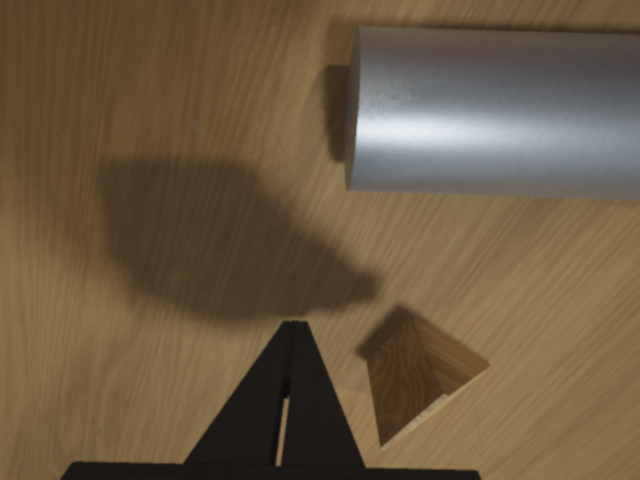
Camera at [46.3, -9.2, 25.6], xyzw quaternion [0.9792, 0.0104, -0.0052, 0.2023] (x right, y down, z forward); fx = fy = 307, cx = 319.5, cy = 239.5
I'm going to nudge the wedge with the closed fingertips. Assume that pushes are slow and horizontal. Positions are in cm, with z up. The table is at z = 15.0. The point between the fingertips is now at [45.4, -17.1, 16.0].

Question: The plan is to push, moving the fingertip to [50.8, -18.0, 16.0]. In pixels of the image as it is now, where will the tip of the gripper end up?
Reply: [431, 350]

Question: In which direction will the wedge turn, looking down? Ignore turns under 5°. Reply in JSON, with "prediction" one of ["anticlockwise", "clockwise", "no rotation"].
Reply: {"prediction": "clockwise"}

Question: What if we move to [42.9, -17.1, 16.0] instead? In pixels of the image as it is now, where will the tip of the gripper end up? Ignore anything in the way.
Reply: [231, 327]

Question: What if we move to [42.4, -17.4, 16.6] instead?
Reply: [213, 344]

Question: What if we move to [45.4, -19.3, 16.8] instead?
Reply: [294, 388]

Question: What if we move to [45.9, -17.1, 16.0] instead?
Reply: [308, 329]

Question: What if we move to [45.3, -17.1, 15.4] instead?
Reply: [295, 319]
